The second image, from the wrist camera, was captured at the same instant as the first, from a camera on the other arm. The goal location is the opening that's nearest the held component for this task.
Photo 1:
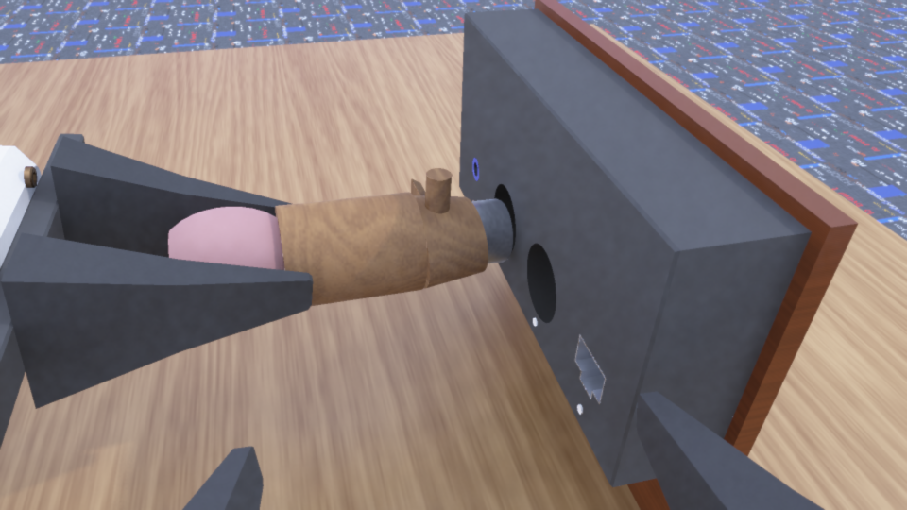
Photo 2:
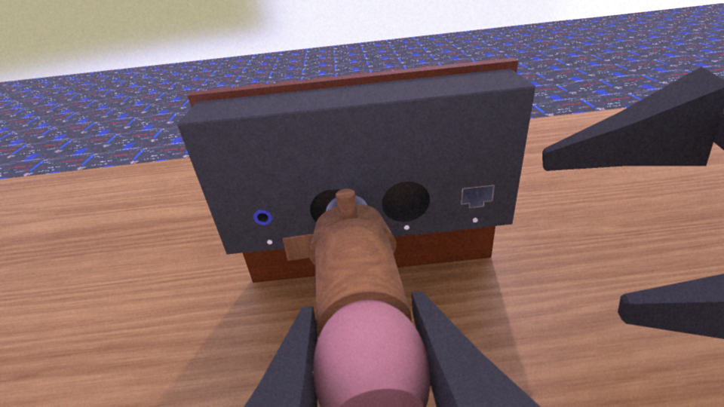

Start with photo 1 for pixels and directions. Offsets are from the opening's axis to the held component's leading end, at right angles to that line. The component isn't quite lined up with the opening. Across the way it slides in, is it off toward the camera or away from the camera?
toward
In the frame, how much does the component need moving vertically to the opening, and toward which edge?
2.8 mm, toward the top edge
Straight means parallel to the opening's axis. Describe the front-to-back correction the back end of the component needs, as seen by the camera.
Leaning away from the camera
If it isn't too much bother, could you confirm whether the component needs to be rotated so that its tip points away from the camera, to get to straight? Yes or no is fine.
No
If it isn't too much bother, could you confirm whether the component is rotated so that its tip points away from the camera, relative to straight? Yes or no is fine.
Yes
